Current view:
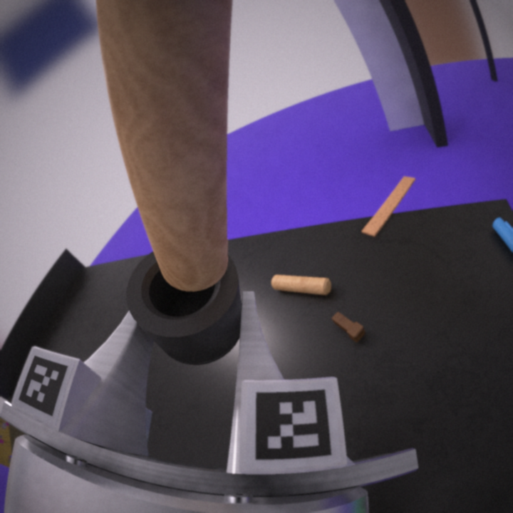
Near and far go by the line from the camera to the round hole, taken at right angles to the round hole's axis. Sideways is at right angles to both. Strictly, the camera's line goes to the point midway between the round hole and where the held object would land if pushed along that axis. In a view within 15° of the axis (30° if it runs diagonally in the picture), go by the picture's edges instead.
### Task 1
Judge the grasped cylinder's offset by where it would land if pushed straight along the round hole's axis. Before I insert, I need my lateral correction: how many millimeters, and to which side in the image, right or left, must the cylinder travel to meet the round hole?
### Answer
5.3 mm, left
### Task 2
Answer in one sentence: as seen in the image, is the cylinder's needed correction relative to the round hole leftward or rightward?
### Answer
Its needed correction is leftward.
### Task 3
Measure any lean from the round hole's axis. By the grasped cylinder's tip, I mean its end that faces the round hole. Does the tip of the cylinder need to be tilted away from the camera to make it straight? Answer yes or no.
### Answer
no
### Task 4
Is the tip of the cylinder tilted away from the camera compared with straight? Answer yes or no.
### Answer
yes
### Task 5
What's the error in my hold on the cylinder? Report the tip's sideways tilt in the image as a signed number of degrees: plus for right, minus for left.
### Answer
-3°
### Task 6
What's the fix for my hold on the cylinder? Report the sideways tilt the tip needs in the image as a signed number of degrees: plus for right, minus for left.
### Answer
3°
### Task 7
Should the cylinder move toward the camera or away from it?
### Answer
toward
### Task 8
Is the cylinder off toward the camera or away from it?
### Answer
away
